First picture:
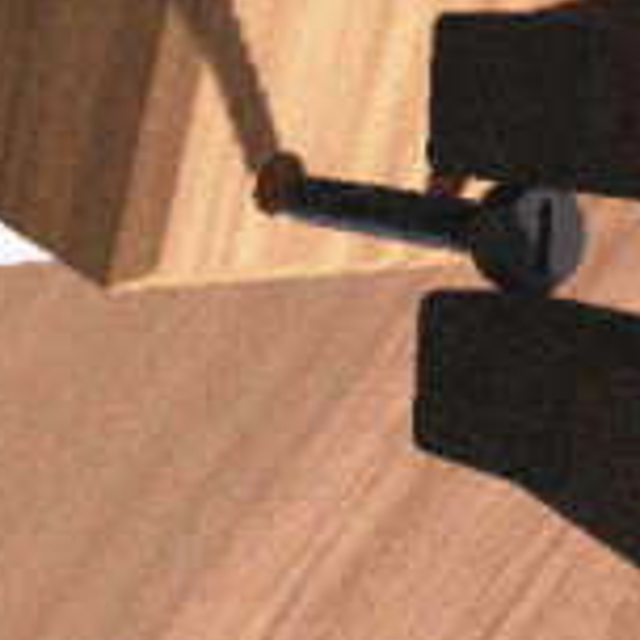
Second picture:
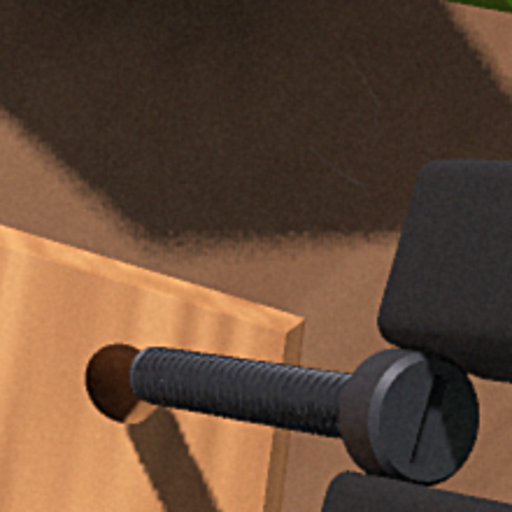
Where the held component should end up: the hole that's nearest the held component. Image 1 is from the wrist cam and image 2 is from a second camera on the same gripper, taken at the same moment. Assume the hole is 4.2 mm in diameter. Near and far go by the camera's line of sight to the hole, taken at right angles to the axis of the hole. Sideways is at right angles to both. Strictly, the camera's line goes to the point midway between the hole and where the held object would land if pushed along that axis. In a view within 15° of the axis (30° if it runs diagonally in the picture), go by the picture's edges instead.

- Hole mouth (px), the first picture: (279, 183)
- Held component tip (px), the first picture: (302, 198)
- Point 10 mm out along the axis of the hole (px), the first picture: (405, 247)
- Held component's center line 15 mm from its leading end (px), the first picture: (471, 226)
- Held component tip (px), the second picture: (152, 374)
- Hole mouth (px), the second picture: (123, 383)
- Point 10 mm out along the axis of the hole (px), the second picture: (214, 335)
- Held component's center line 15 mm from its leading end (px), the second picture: (345, 406)
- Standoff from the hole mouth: 2.4 mm
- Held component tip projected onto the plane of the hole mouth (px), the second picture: (132, 385)
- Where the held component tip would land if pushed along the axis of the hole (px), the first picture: (273, 184)

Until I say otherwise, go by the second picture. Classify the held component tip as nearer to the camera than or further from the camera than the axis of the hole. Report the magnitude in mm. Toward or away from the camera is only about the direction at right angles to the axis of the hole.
0.4 mm further

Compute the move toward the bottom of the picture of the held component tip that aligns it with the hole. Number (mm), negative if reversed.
-0.3

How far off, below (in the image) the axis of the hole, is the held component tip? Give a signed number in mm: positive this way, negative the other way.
0.3

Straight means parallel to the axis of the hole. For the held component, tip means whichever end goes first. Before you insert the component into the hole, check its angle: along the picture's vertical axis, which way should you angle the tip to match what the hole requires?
Down

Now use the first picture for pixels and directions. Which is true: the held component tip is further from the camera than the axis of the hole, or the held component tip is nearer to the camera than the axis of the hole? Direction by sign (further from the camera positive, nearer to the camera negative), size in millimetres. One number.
-0.4
